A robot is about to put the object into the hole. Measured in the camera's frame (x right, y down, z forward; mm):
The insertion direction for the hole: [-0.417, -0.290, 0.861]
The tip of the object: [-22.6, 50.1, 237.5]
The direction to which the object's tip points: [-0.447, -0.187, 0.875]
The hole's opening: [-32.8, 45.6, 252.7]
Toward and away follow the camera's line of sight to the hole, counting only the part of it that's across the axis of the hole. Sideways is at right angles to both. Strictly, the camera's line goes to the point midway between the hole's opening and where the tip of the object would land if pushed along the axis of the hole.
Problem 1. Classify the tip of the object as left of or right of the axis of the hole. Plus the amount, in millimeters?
Right, 2.5 mm

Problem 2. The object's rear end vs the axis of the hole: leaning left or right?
Right

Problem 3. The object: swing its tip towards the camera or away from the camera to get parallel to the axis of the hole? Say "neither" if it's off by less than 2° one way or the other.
Towards
